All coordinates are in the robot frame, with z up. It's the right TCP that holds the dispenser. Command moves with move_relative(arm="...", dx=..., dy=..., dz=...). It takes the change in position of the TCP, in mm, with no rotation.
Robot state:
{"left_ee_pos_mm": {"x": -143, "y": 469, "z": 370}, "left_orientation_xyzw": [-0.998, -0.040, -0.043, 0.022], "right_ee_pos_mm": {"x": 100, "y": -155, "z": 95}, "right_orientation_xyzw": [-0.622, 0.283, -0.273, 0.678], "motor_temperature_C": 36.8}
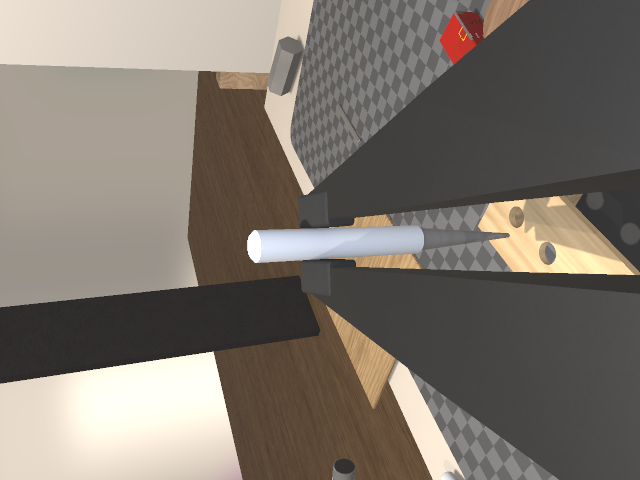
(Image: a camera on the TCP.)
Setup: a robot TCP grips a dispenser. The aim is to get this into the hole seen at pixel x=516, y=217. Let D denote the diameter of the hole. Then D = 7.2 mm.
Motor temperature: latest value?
36.8 C

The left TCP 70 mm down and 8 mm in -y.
move_relative(arm="left", dx=0, dy=-8, dz=-70)
